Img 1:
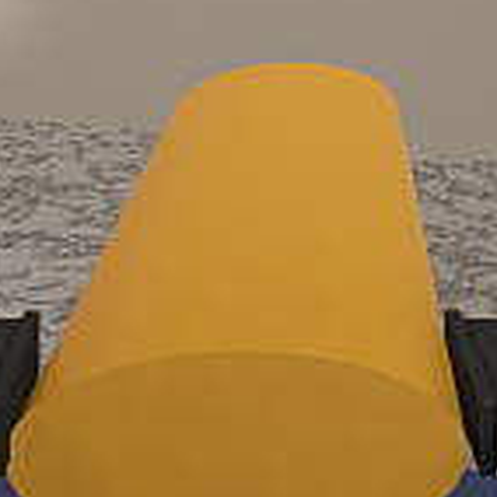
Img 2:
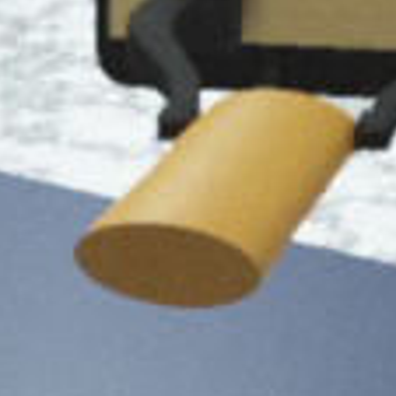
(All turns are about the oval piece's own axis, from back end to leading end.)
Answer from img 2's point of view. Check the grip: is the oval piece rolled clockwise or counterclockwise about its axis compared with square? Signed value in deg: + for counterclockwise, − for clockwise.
-4

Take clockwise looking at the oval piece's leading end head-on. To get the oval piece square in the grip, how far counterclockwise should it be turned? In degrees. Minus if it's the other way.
4

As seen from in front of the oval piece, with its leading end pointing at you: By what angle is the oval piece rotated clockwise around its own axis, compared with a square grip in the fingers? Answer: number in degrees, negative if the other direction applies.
4

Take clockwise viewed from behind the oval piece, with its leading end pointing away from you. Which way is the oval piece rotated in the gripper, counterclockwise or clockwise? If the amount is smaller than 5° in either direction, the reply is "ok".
ok
